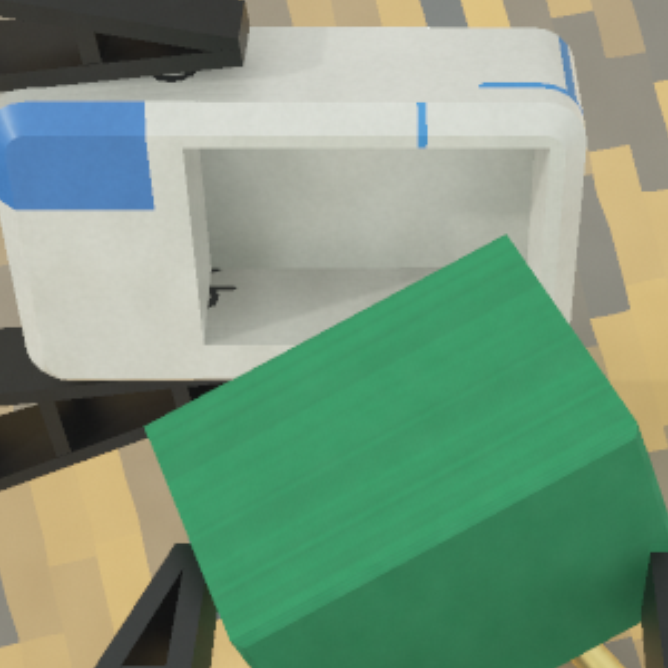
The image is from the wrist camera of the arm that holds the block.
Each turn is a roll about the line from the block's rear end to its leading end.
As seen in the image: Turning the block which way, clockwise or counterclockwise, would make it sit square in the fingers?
Clockwise
